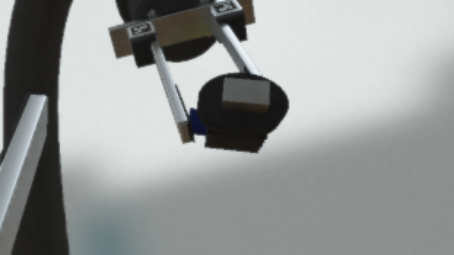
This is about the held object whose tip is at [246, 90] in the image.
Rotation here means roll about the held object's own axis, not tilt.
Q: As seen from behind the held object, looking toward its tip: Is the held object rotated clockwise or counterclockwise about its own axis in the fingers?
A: Counterclockwise
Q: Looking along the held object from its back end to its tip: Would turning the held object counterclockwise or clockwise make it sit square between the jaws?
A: Clockwise
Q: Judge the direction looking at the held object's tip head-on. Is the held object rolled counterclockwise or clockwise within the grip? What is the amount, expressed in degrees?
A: Clockwise, 21 degrees
